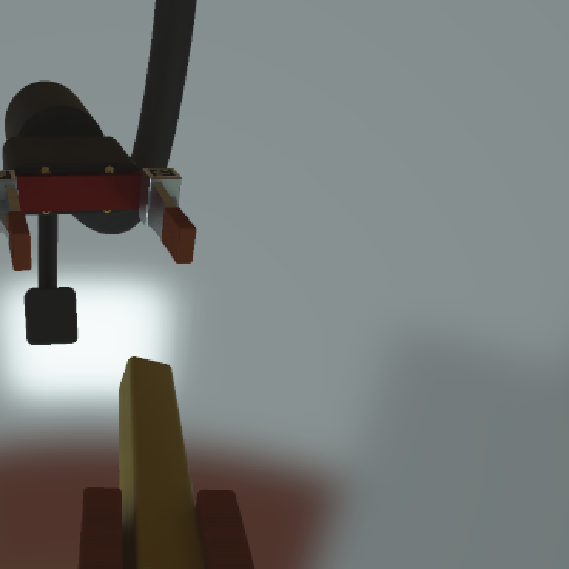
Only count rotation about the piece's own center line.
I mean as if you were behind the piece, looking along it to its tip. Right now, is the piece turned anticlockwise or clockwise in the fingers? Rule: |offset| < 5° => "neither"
Clockwise
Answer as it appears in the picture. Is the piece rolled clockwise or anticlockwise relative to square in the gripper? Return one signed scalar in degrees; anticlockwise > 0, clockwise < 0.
-14
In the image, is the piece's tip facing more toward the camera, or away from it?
Away
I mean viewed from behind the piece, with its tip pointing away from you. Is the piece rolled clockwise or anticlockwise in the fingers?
Clockwise
